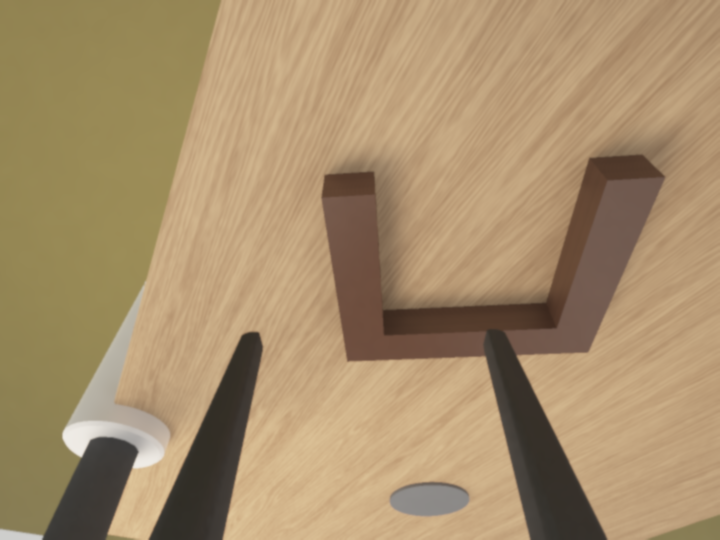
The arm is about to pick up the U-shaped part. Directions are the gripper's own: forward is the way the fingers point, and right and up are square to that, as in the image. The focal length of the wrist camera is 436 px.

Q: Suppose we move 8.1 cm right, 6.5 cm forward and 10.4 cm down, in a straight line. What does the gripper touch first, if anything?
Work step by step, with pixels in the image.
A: Path of the gripper's tip: [372, 338] to [512, 364]
Height above the table: 12.2 cm to 5.8 cm
Nothing is in the way.
Answer: Nothing

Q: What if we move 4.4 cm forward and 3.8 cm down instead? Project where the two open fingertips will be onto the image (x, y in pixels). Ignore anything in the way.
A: [294, 317] and [451, 315]

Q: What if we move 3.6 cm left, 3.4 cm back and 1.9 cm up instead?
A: [69, 403] and [372, 401]

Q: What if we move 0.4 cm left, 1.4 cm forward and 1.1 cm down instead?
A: [261, 330] and [459, 328]

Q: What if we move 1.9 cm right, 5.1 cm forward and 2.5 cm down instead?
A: [333, 284] and [494, 282]

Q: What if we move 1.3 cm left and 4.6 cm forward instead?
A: [250, 250] and [428, 247]

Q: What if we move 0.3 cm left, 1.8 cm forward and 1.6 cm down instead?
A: [270, 329] and [460, 327]

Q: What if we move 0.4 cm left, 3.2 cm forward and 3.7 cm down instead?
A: [281, 337] and [446, 335]
